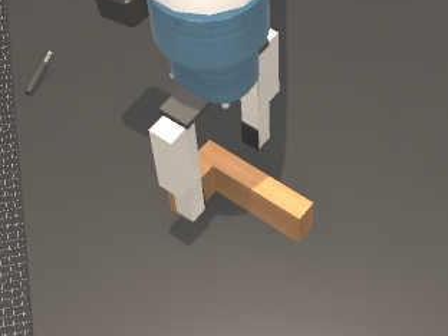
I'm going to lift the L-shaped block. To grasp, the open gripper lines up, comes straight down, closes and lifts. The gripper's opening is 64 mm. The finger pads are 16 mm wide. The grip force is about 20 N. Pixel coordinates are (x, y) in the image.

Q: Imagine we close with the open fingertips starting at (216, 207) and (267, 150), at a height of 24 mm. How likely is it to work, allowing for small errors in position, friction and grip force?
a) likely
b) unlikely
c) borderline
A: a
